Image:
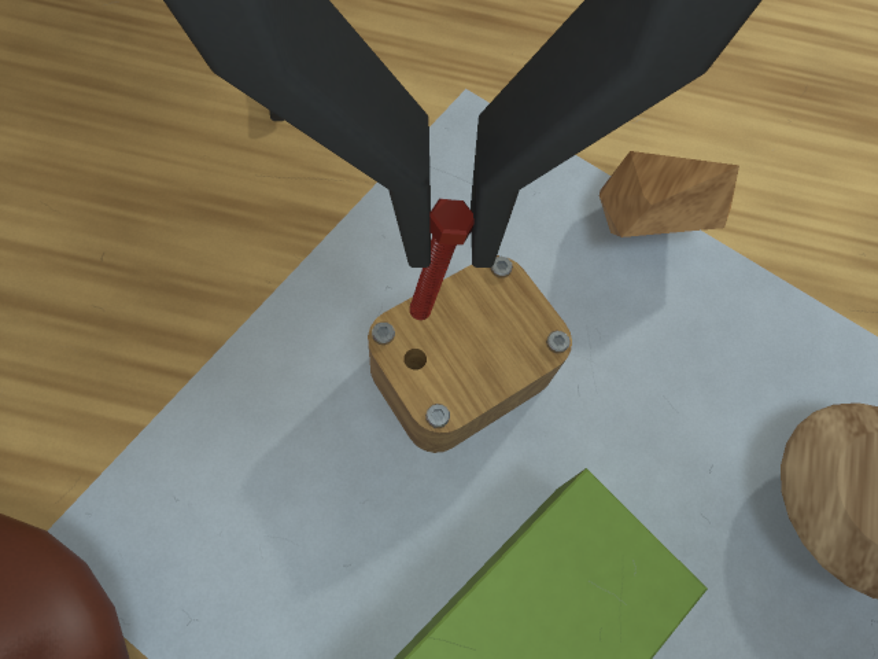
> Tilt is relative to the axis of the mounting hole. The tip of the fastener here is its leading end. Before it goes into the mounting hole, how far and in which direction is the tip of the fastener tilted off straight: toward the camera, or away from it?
7° toward the camera
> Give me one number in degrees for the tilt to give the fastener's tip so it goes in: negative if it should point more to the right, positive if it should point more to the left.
-7°
